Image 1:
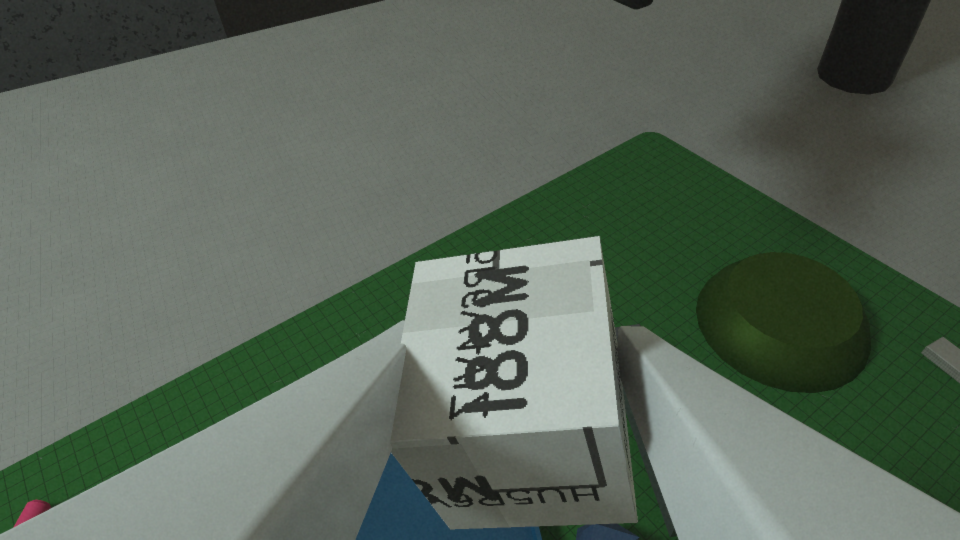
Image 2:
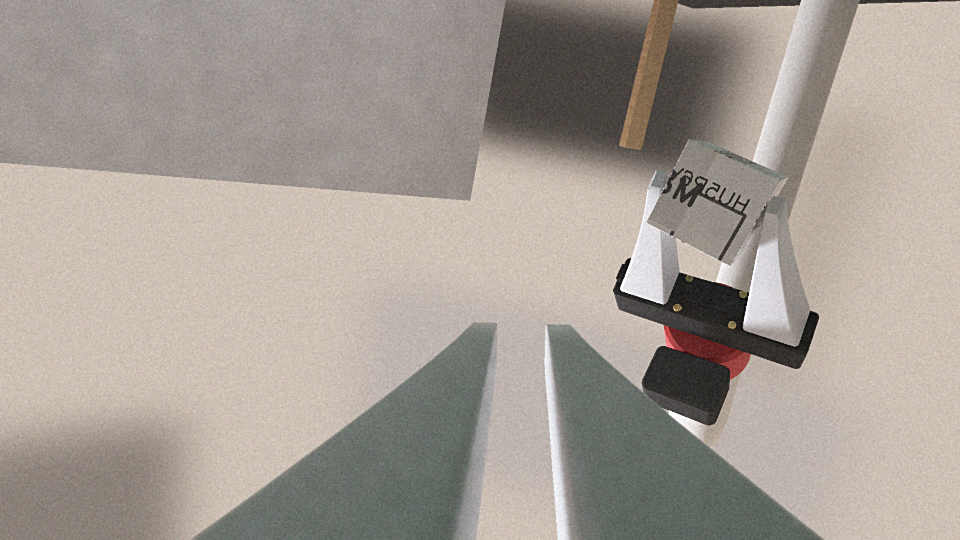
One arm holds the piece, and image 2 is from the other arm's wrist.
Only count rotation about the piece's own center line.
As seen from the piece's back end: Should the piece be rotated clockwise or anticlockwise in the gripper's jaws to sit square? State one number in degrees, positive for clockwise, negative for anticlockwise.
13
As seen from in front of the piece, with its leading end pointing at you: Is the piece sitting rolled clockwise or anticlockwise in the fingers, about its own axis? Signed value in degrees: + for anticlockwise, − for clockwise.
-13
